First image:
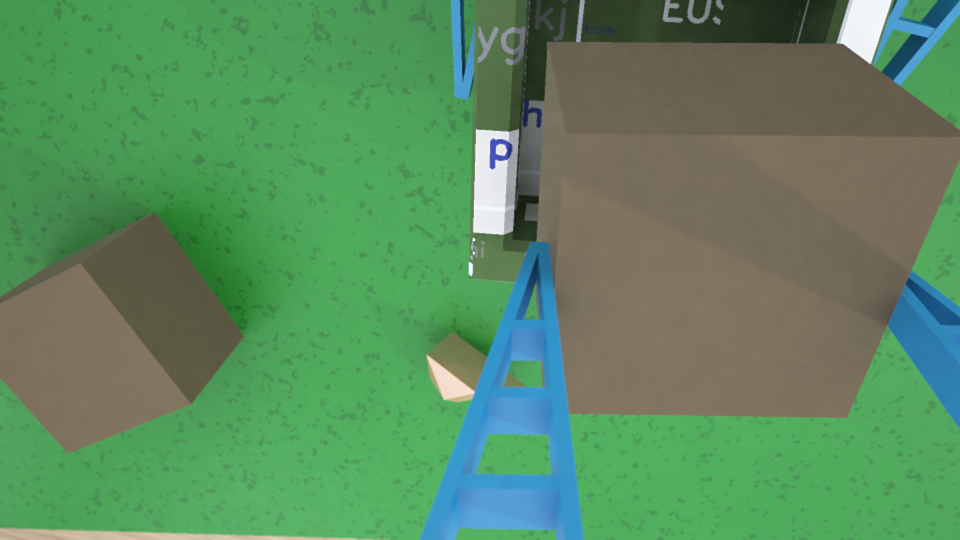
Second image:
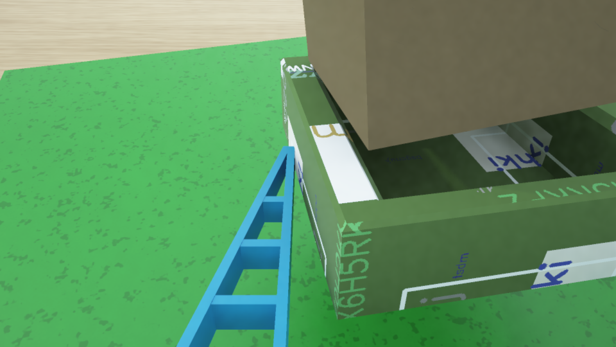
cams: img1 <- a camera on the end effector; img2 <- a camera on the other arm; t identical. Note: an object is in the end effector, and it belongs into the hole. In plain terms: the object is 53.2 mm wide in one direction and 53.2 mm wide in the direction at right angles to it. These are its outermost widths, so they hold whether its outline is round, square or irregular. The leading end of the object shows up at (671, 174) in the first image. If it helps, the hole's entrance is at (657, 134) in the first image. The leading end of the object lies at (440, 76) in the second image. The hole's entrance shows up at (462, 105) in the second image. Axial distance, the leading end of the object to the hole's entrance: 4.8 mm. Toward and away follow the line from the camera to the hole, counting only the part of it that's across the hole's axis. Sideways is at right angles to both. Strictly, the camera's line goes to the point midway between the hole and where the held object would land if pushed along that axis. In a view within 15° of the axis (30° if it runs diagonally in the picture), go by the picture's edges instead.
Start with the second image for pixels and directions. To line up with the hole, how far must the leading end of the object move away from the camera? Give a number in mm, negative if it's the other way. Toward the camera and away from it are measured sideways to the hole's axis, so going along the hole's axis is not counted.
-3.9
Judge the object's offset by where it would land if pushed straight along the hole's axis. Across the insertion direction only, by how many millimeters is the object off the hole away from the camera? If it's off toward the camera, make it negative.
+3.9 mm
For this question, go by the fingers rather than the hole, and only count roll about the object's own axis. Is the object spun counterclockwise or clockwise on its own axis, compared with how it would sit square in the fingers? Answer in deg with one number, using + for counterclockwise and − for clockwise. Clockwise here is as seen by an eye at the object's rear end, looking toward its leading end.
0
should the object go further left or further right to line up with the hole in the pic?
further right
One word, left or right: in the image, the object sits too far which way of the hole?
left
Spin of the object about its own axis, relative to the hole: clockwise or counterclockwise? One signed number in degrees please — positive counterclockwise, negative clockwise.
1
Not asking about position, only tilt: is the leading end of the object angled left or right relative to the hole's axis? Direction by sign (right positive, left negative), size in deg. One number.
6
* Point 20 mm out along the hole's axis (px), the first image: (669, 175)
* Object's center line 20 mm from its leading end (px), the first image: (694, 226)
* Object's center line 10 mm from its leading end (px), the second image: (443, 33)
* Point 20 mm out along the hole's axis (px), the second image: (481, 17)
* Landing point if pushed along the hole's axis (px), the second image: (437, 94)
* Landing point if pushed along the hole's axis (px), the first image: (668, 165)
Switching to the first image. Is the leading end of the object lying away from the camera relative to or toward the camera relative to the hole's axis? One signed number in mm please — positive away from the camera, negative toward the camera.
7.3
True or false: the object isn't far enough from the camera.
False
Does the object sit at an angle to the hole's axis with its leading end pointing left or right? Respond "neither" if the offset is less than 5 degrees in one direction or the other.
neither
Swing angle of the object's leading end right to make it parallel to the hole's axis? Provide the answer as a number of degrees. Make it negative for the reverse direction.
3
